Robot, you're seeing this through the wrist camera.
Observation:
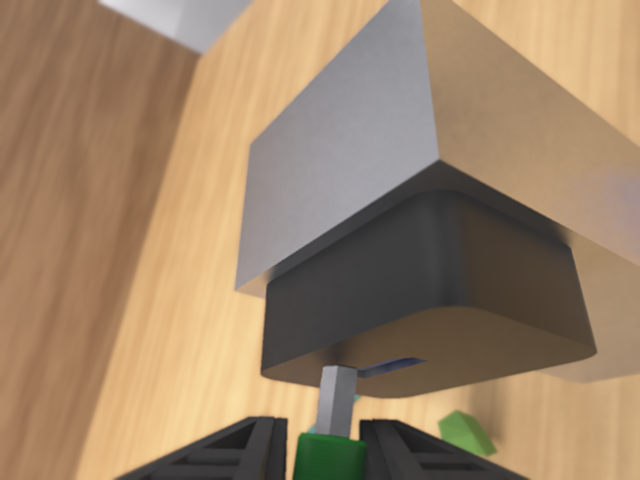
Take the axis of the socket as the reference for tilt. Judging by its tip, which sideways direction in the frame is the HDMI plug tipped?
Right

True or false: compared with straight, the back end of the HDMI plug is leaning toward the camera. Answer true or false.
false

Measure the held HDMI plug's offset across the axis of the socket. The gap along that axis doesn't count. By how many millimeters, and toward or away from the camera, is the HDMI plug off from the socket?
4.2 mm toward the camera.

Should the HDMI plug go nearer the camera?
No

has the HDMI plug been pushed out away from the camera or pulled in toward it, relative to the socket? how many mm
pulled in toward the camera, 4.2 mm

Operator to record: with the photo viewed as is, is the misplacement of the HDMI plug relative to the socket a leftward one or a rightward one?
Leftward
